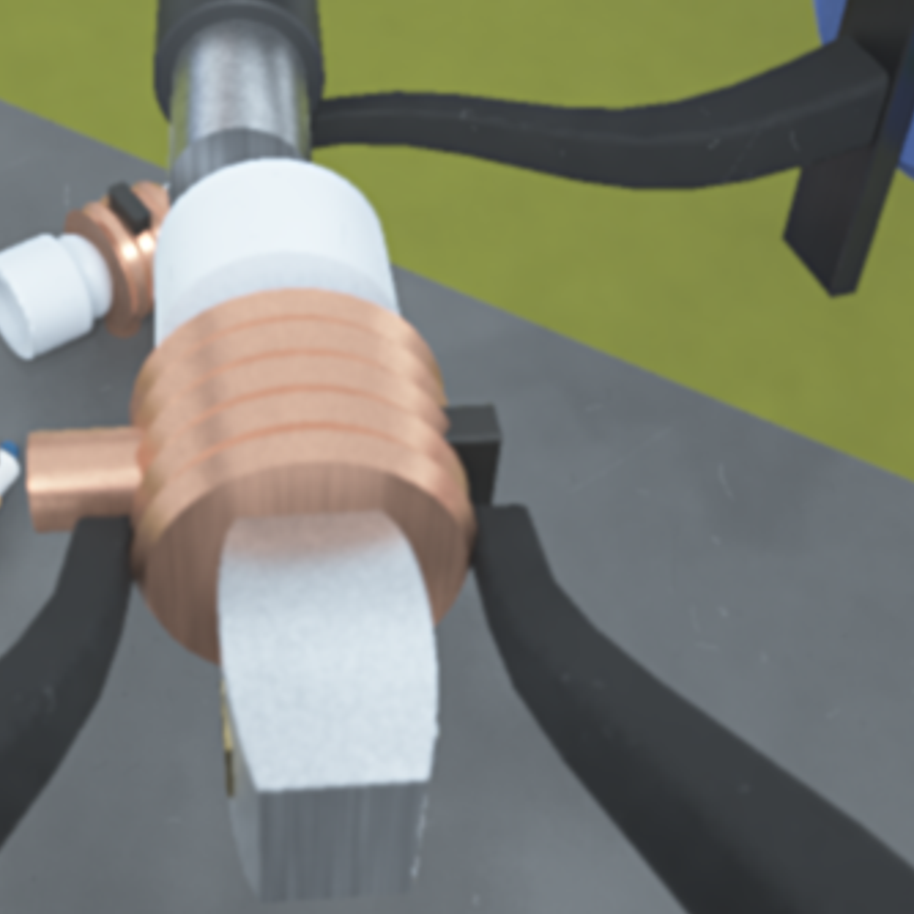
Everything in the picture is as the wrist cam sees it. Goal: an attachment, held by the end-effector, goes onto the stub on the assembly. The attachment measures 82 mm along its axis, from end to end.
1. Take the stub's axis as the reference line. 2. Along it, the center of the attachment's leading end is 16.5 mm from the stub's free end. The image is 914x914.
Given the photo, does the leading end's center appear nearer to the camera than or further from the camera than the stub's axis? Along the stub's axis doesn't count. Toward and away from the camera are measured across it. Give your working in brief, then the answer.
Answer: Leading end at (269, 259), stub at (241, 193)
Gap along the axis ≈ 16.5 mm
Pushed straight on, it lands at (266, 183)
Its miss has a component of 9.0 px nearer to the camera
Scale that way ≈ 6.72 px/mm
Offset = 9.0 / 6.72 = 1.3 mm
=> Nearer
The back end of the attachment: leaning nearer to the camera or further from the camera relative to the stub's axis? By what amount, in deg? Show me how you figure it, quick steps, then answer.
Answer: Leading end at (269, 259)
50 mm back along its center line: (305, 562)
If it were straight, that would be at (280, 561)
The difference has a component of 2.3 px further from the camera
At about 6.95 px/mm, that's 2.3 / 6.95 = 0.3 mm
Its back end leans asin(0.3 / 50) = 0° that way
=> 0°
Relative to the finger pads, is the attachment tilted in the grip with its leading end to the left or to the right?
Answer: Left
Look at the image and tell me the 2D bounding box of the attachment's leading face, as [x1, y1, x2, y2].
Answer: [154, 158, 382, 349]
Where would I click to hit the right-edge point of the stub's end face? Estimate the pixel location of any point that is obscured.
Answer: (314, 191)
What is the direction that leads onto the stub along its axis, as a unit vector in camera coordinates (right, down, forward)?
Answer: [-0.03, -0.73, 0.68]
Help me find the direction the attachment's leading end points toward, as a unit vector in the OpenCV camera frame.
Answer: [-0.08, -0.73, 0.68]
